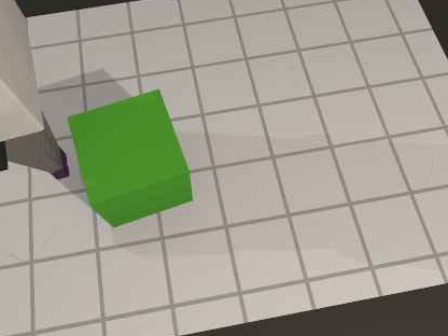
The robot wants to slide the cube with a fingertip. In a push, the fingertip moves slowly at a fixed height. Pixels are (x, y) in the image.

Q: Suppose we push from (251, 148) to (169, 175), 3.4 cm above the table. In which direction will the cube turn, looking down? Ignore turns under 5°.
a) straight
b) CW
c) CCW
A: b
